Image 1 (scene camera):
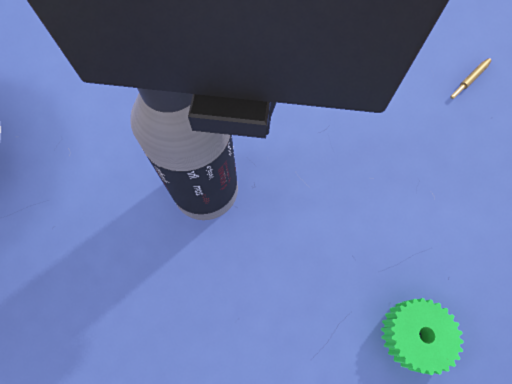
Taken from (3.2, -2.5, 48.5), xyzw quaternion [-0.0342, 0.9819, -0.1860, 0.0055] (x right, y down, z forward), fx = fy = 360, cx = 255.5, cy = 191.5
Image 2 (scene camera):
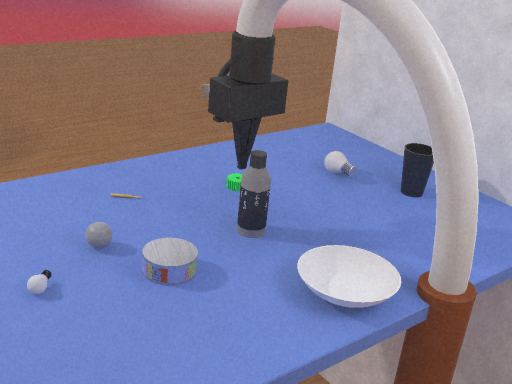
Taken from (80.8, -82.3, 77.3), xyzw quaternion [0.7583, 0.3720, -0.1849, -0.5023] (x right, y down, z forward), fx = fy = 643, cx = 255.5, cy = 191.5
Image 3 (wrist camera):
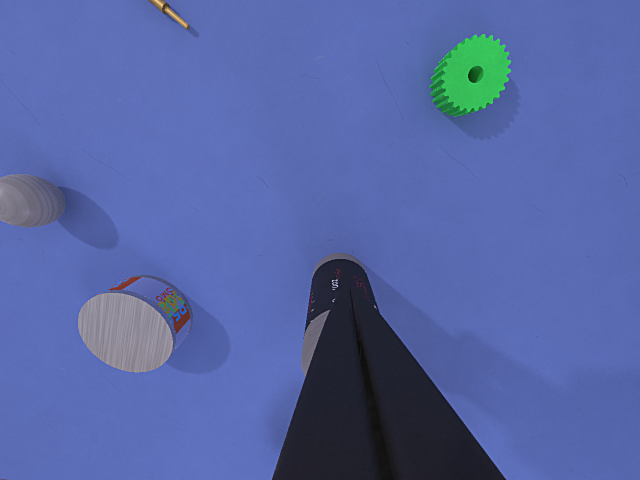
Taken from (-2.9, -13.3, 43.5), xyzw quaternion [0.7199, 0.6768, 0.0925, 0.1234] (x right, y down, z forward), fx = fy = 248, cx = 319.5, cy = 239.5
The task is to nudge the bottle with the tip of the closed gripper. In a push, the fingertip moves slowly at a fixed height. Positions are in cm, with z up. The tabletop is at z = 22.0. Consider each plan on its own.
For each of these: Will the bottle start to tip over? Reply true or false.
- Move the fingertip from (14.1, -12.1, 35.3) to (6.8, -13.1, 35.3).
true
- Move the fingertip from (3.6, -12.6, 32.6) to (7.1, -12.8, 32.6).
true
